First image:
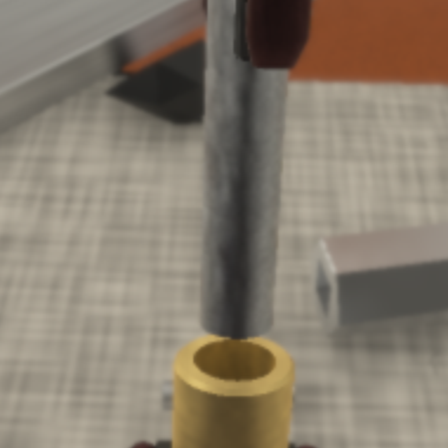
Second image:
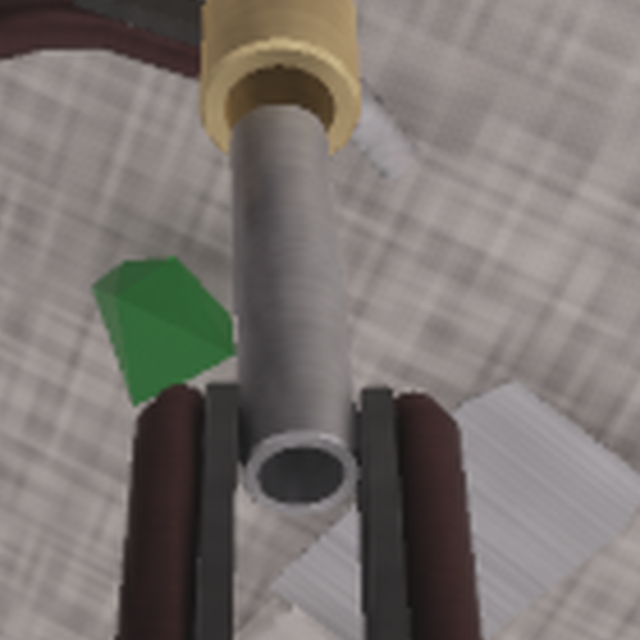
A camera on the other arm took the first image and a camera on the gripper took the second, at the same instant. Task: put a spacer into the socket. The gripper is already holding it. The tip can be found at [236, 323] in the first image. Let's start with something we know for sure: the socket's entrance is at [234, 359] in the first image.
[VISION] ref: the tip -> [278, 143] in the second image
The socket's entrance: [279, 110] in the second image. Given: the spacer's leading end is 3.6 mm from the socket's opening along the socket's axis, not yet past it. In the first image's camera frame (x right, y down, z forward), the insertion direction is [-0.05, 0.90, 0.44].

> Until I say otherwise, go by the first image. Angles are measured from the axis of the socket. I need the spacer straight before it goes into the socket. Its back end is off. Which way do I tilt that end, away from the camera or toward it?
Toward the camera.
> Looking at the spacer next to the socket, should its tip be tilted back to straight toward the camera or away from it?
Its tip should be tilted back away from the camera.
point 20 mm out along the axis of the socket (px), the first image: [247, 128]
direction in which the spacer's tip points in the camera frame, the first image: [-0.04, 0.92, 0.40]
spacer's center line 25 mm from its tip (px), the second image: [299, 448]
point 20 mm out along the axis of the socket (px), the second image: [279, 330]
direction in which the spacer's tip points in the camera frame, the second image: [-0.06, -0.62, 0.78]
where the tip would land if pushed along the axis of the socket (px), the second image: [278, 109]
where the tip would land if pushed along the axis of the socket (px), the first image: [234, 360]
